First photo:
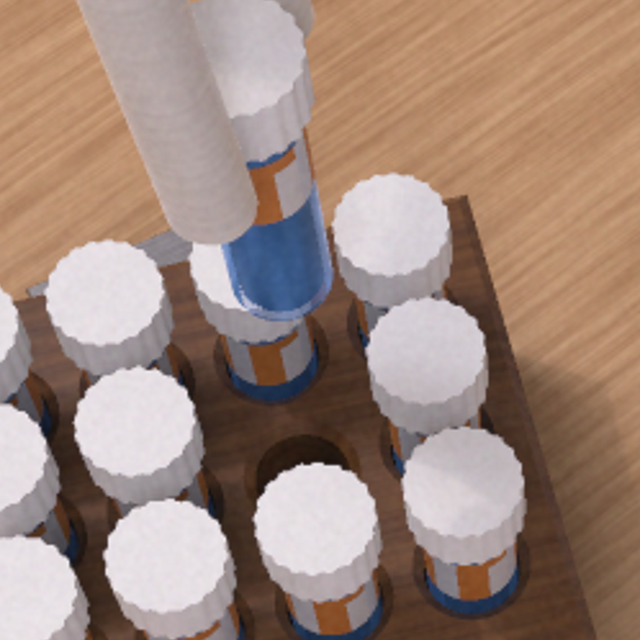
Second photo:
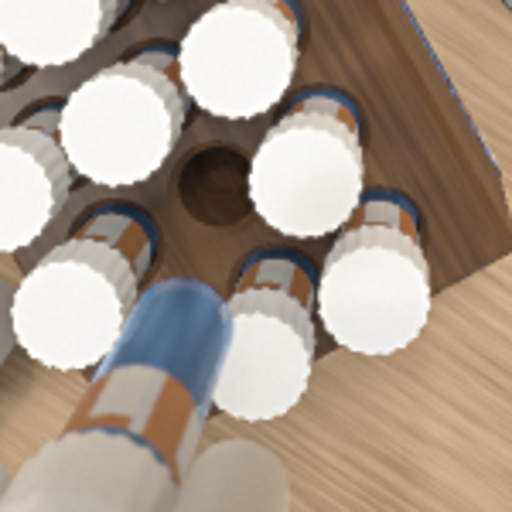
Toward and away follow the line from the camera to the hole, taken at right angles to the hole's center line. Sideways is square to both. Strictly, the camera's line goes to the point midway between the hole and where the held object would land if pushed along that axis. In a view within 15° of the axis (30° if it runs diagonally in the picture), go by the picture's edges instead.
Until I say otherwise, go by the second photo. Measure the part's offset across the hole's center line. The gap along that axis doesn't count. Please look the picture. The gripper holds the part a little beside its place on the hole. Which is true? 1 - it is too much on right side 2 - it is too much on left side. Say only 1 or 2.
1
